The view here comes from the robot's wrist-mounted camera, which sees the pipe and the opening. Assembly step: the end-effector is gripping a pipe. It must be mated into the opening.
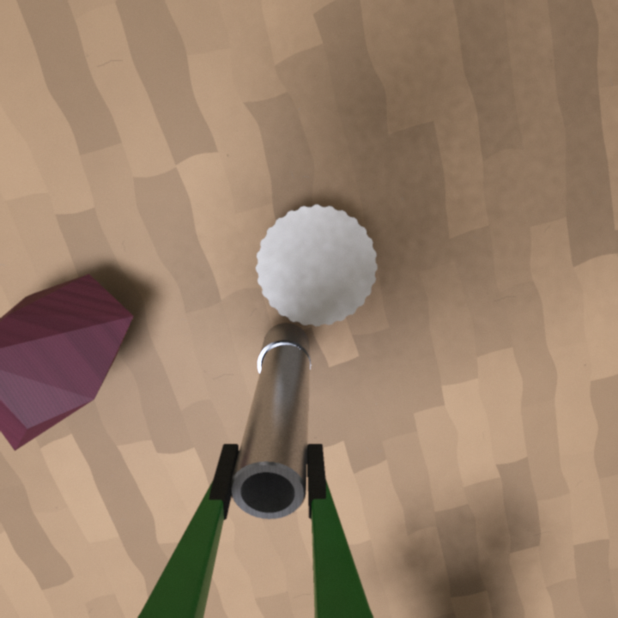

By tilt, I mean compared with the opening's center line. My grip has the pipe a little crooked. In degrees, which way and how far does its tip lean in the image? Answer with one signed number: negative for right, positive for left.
-1.9°
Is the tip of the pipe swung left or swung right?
It's swung right.
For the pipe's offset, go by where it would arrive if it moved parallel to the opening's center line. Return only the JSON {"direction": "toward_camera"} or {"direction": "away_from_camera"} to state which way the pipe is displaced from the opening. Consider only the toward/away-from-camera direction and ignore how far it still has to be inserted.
{"direction": "toward_camera"}
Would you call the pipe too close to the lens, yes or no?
Yes
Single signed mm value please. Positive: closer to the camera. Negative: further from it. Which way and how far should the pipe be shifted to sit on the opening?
-3.3
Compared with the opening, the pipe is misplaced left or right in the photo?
Right
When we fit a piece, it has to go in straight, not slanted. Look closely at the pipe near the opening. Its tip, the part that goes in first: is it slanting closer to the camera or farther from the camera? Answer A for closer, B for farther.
A
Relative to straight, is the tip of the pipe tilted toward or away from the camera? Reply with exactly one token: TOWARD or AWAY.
TOWARD
